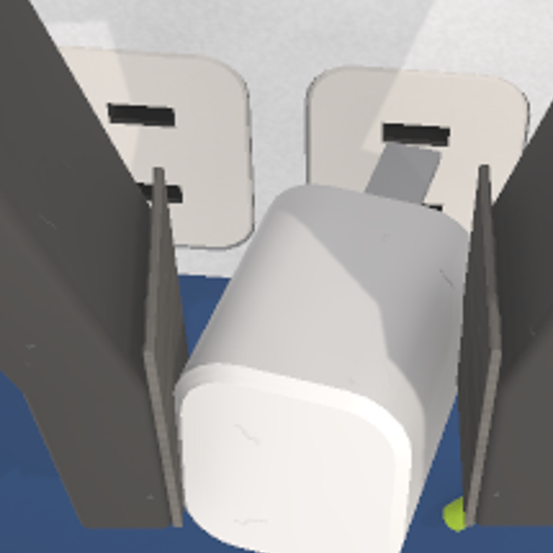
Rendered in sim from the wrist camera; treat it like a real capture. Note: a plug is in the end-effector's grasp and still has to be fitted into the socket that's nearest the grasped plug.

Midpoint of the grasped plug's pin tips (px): (410, 194)
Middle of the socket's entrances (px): (412, 174)
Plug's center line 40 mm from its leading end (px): (310, 426)
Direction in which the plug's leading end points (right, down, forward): [0.29, -0.73, 0.62]
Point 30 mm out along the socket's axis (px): (394, 371)
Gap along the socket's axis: 5.0 mm
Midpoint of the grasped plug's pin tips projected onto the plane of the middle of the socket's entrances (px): (413, 163)
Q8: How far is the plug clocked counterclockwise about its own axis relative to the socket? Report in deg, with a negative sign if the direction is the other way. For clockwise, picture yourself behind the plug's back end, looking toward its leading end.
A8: 0
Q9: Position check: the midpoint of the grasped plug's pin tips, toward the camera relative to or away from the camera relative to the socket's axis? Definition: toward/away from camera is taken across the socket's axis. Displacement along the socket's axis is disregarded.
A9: Toward
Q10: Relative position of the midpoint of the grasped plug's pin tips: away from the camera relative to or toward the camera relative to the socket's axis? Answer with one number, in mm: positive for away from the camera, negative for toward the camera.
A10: -1.7
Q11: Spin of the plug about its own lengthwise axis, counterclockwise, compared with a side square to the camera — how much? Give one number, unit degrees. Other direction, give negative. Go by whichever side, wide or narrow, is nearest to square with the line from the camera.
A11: +15
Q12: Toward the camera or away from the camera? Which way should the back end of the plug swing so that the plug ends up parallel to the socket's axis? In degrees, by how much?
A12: Away, 8°
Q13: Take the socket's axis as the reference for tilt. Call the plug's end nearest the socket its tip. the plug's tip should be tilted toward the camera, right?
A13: yes
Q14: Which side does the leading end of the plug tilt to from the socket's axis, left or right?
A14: Right
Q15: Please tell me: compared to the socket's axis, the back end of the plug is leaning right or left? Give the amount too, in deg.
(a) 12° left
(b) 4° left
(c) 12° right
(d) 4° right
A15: a
